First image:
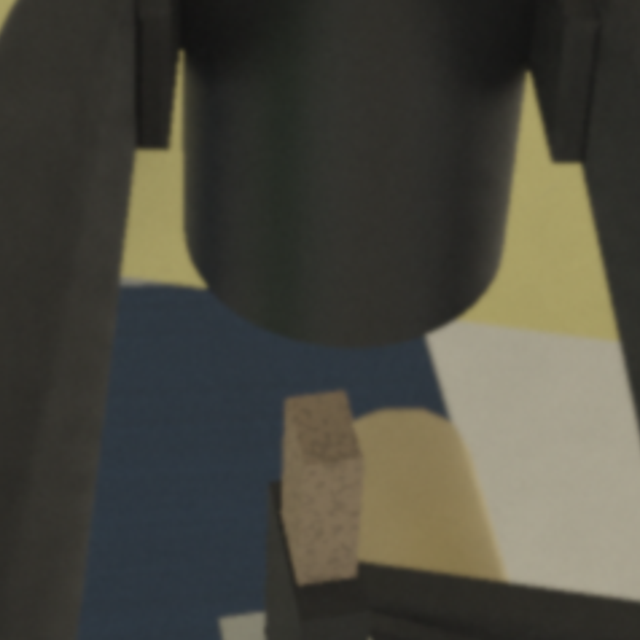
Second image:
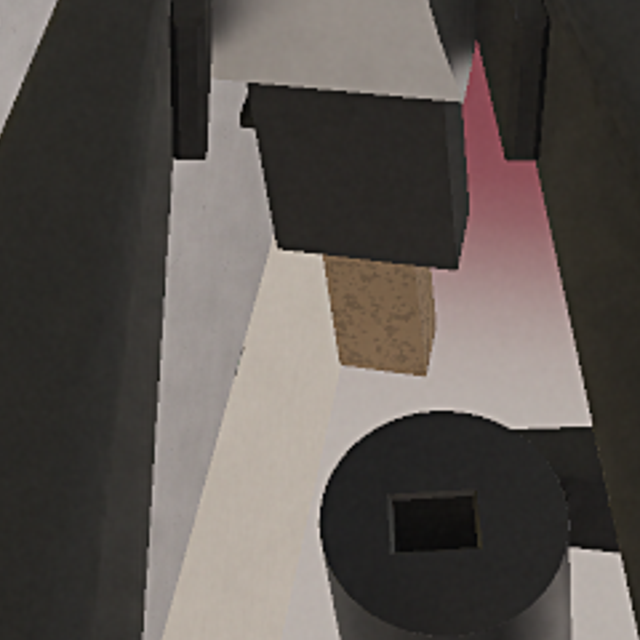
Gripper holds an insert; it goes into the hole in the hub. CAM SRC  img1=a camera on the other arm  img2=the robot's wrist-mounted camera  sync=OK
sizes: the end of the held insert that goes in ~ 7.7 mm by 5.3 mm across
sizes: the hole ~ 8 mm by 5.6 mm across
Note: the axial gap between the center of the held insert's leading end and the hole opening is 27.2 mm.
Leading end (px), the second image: [388, 347]

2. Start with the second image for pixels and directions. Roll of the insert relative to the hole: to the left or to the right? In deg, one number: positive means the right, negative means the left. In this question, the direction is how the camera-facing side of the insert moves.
-14

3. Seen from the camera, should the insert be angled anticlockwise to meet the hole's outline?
Yes
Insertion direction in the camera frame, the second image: [0.14, 0.76, 0.64]
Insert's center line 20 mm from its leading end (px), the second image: [369, 198]
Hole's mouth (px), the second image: [434, 521]

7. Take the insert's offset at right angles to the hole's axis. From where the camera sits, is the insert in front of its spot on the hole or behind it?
behind

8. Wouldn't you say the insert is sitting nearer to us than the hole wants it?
No
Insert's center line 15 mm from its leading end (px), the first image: [318, 536]

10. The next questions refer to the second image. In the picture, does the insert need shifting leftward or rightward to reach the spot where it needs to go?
It needs shifting rightward.

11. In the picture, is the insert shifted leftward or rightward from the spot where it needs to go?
It's shifted leftward.
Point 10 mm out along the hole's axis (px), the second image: [427, 463]

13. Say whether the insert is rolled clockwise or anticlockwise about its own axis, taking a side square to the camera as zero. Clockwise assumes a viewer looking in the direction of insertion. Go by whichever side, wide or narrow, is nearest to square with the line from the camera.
Clockwise
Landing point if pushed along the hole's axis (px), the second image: [410, 514]
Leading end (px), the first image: [324, 427]
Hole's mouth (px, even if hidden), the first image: [348, 217]
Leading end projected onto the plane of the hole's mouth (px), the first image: [337, 196]
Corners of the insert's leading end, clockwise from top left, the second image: [352, 317], [436, 328], [426, 378], [340, 366]

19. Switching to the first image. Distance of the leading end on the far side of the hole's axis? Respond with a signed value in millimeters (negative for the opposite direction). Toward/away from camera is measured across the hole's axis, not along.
2.2

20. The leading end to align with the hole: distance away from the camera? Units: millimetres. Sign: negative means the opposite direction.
-2.2
